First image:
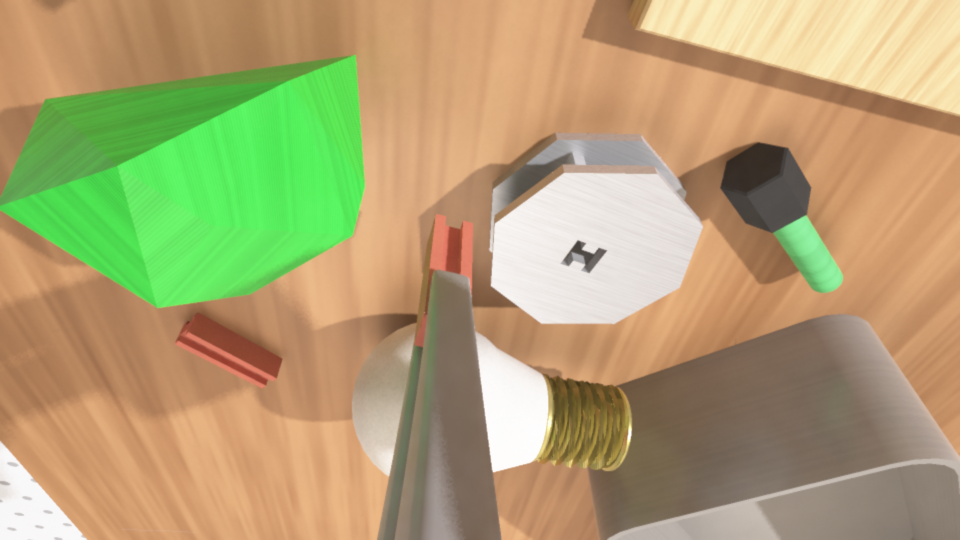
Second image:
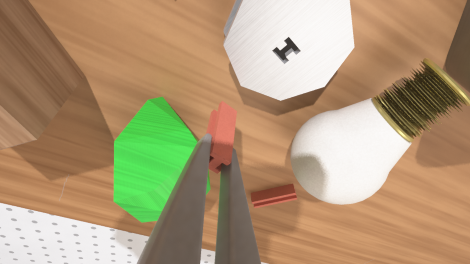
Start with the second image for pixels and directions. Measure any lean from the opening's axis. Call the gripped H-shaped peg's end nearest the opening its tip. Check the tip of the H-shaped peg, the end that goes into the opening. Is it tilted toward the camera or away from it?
Away from it
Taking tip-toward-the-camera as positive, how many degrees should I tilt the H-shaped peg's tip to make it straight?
2 degrees
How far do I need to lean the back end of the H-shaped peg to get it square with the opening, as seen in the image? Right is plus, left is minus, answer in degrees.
5°
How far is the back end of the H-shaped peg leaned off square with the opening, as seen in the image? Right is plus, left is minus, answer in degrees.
-5°
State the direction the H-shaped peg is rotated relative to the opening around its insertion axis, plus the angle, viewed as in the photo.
counterclockwise, 7°
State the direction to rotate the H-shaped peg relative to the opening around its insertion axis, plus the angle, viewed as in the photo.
clockwise, 7°
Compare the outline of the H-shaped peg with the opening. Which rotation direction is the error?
Counterclockwise
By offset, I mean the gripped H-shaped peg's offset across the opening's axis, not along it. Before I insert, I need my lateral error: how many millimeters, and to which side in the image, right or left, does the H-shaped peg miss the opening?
28 mm, left
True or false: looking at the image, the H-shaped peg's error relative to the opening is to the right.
False
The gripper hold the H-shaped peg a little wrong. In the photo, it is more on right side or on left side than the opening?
Left side
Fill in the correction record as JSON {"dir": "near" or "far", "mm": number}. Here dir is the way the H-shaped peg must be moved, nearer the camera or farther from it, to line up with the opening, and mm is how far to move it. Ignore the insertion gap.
{"dir": "near", "mm": 18}
